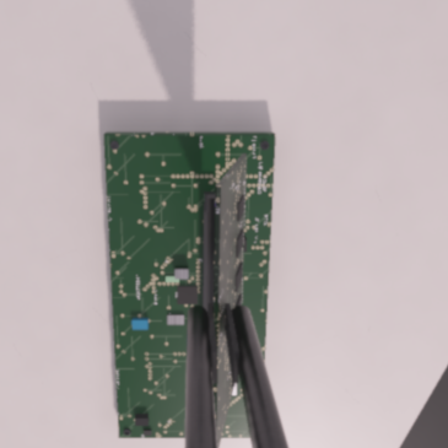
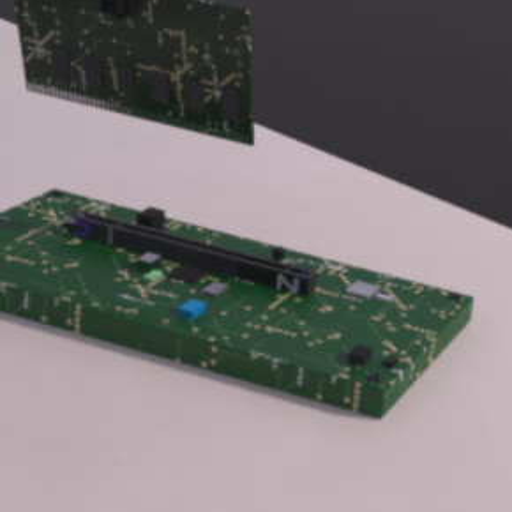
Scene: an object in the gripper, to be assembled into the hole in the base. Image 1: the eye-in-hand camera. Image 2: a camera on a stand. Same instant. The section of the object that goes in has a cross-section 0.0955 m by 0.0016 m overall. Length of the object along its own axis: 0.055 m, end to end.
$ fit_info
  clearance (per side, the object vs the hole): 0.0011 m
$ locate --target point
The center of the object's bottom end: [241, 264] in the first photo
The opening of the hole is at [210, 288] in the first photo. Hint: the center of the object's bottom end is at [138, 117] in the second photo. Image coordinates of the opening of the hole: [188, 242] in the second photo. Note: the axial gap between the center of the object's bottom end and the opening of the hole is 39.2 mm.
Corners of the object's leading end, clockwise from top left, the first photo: [242, 159], [246, 159], [240, 357], [236, 357]
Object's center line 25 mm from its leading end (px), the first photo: [231, 291]
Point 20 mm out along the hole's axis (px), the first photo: [212, 307]
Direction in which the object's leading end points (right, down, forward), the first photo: [0.25, -0.26, 0.93]
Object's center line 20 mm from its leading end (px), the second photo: [134, 70]
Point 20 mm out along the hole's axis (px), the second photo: [192, 192]
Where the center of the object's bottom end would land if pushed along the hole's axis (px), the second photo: [132, 214]
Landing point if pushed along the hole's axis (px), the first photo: [233, 233]
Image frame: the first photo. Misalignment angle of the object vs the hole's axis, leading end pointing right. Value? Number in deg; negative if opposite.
+14.3
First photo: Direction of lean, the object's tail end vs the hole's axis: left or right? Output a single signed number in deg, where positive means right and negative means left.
-14.3
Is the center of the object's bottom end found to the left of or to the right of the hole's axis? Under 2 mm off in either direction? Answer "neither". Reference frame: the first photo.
Right
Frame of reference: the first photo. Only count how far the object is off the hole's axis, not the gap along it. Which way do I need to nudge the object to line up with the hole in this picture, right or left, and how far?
Left, 16.1 mm
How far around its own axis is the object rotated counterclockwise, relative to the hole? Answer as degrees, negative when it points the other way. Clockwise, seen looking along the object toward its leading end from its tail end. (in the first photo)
0.0
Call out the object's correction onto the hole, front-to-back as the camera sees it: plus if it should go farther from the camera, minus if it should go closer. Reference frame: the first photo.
+28.3 mm
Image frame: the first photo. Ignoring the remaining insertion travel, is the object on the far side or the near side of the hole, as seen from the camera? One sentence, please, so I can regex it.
It is on the near side.
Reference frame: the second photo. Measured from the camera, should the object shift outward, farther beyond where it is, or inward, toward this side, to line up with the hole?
Inward
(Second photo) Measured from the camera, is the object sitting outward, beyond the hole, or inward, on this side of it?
Outward
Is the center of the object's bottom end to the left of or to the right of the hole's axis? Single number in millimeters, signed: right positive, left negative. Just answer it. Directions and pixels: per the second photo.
-20.7
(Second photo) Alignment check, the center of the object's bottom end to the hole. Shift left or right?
Right
